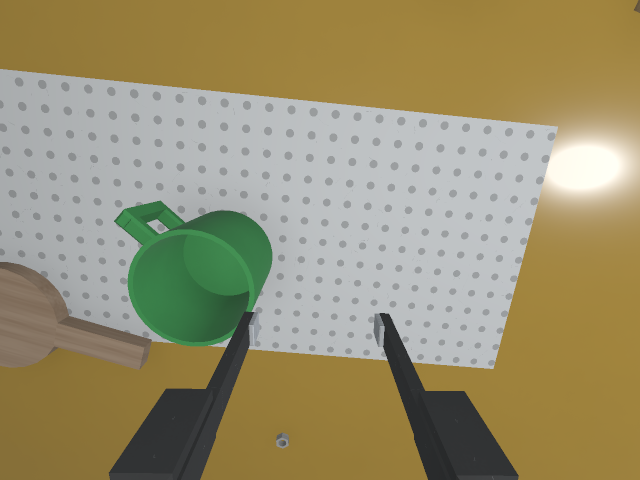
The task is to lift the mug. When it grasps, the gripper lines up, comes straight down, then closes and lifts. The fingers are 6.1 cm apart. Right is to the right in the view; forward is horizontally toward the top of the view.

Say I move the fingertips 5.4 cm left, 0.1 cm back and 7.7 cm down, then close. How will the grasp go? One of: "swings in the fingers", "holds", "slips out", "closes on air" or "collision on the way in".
holds

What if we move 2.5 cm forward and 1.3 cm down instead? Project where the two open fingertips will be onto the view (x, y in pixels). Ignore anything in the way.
[261, 269] and [371, 270]

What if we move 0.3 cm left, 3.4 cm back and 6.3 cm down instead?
[273, 320] and [354, 321]

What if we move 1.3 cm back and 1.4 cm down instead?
[264, 328] and [368, 330]

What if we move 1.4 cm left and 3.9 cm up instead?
[206, 370] and [356, 371]

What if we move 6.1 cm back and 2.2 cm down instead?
[270, 390] and [364, 390]

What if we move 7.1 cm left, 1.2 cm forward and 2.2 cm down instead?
[145, 284] and [248, 286]

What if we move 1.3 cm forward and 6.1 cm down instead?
[274, 262] and [359, 263]

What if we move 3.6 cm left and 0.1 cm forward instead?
[191, 319] and [306, 320]
